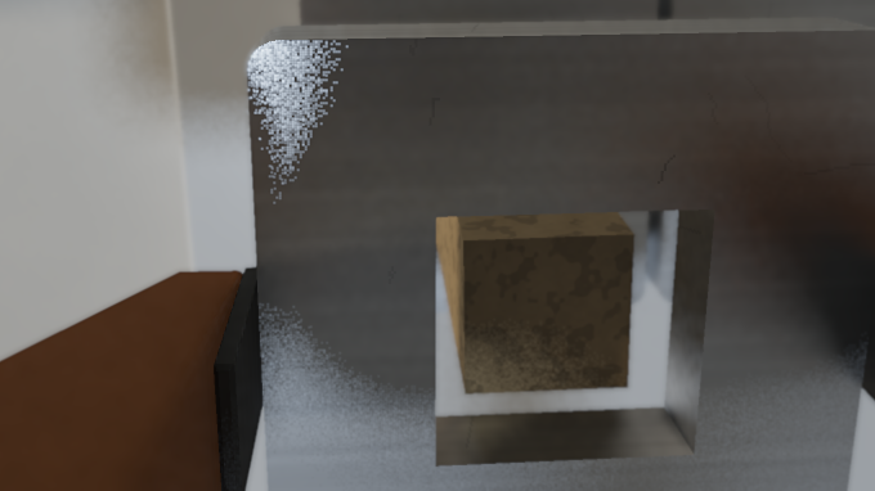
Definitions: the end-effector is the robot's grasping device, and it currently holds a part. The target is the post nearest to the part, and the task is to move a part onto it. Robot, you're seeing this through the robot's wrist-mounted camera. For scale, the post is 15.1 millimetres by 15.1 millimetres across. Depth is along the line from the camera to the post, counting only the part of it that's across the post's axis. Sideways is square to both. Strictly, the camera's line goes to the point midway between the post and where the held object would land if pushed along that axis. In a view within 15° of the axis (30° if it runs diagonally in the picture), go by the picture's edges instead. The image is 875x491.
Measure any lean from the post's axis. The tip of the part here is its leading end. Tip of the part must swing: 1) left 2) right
2
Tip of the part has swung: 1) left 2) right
1
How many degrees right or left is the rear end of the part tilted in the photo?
1.8° right.
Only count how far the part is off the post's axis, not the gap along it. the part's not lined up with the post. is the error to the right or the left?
to the right
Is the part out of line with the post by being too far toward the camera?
Yes
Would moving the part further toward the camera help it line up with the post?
No
